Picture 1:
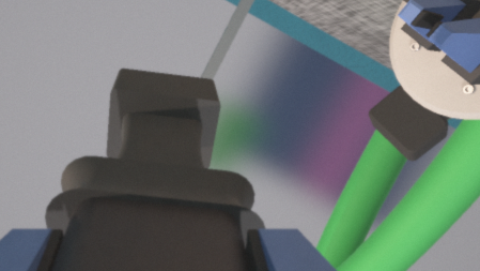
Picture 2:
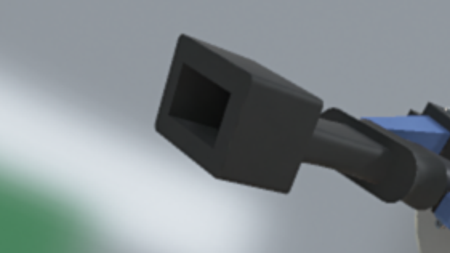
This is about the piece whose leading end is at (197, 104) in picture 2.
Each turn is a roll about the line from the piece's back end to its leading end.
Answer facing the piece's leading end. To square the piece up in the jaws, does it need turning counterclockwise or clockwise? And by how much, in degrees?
clockwise, 7 degrees

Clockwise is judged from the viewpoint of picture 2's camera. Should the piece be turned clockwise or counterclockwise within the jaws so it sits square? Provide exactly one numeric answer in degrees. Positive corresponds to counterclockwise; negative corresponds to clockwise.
-7

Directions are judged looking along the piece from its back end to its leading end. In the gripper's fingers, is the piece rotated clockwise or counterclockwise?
clockwise

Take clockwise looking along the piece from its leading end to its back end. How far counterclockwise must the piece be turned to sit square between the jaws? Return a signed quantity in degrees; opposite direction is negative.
-7
